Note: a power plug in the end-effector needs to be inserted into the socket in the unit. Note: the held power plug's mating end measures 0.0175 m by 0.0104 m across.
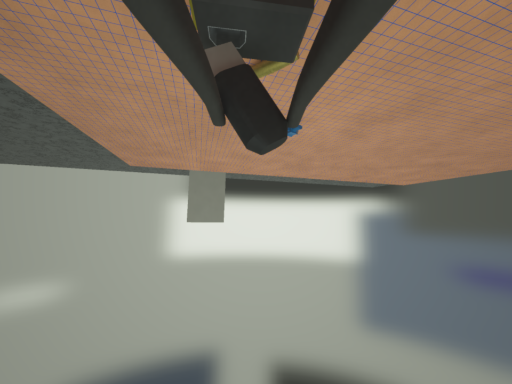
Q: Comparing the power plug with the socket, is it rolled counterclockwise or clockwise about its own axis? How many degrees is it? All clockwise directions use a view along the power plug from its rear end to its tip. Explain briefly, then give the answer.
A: Across its tip, its midline runs from (199, 60) to (230, 50)
Matched to the socket, that would run from (199, 61) to (230, 48)
So it's rolled about 6° clockwise
So: Clockwise, 6 degrees
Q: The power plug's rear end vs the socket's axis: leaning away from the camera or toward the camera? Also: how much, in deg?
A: Toward, 9 degrees
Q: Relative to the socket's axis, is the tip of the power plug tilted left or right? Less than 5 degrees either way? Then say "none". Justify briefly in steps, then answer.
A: Tip at (215, 55)
50 mm back along its center line: (267, 136)
If it were straight, that would be at (210, 151)
The difference has a component of 54.8 px right
At about 2.12 px/mm, that's 54.8 / 2.12 = 25.8 mm
Its rear end leans asin(25.8 / 50) = 31° that way, so its tip points left
So: Left
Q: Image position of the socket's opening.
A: (227, 38)
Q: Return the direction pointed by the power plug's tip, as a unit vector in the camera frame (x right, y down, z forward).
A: [-0.52, -0.85, 0.12]
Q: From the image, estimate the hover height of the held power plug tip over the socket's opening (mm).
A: 11.6 mm
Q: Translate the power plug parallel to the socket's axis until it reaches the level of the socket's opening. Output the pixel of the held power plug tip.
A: (216, 34)
